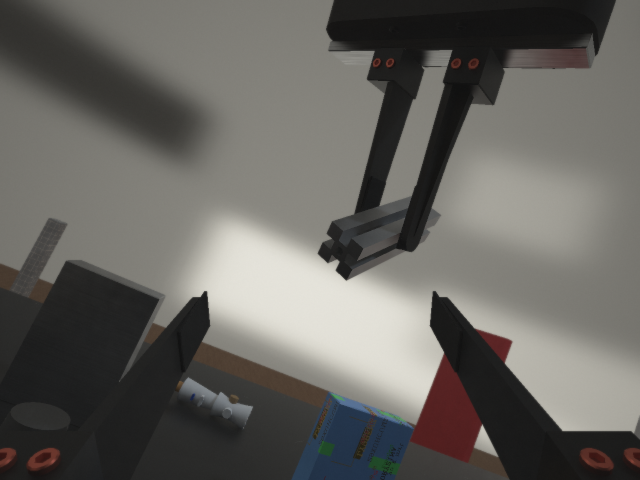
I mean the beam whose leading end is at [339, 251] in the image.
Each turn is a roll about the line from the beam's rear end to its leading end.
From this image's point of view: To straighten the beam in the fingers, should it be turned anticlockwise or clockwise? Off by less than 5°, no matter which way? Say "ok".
anticlockwise

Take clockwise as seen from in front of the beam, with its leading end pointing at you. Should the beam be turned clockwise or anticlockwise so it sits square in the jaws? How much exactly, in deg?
22° anticlockwise

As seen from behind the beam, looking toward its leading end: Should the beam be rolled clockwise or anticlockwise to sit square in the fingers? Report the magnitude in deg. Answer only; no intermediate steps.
22° clockwise

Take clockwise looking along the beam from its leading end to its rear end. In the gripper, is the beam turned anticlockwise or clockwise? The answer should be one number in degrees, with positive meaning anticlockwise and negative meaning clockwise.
-22
